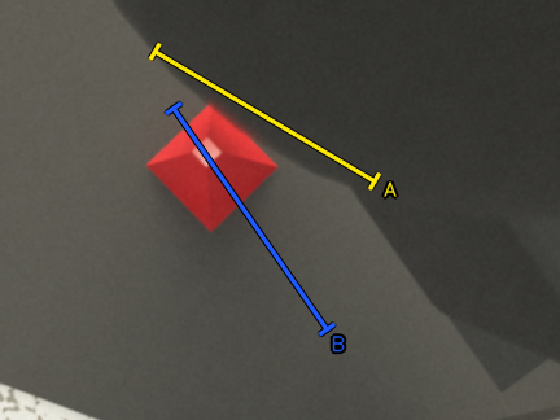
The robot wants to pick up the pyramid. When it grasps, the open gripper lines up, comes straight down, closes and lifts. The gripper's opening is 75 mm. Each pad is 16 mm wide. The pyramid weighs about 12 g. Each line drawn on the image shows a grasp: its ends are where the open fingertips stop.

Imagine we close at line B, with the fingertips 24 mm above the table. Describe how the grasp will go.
It's held firmly, and lifts cleanly.
